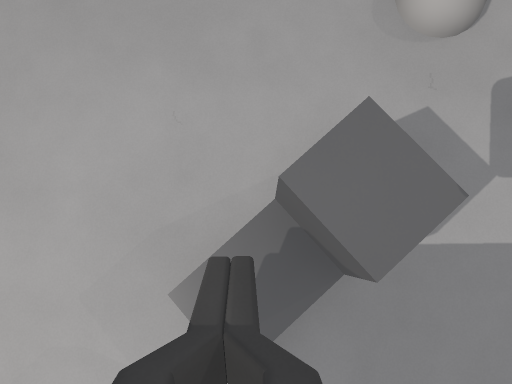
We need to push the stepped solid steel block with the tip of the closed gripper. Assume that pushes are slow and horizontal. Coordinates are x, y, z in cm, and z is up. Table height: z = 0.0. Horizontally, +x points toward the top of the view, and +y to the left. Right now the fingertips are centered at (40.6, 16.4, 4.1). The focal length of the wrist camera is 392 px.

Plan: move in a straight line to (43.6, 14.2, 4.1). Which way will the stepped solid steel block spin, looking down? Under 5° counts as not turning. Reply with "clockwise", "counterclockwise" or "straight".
clockwise

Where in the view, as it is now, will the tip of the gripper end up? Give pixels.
(303, 187)

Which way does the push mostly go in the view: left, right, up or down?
up

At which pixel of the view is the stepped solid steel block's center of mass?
(327, 220)

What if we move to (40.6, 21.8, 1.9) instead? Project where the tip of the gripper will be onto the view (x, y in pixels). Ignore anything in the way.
(88, 280)
